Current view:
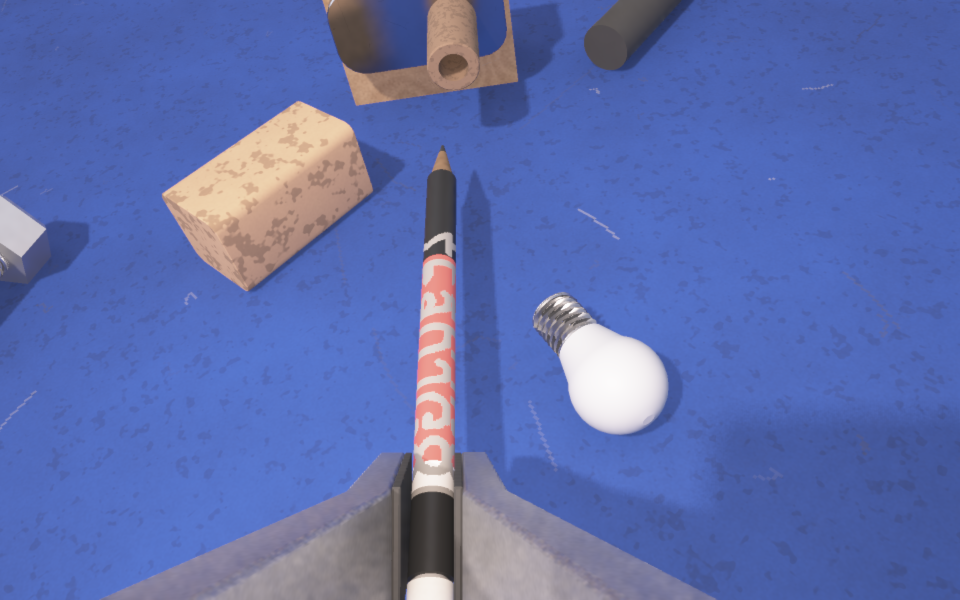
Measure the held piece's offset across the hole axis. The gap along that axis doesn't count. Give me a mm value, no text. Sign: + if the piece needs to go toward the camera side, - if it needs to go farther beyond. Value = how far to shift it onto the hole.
14.4

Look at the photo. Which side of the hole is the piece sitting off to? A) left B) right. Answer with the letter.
A

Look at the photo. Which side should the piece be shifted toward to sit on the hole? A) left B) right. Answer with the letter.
B
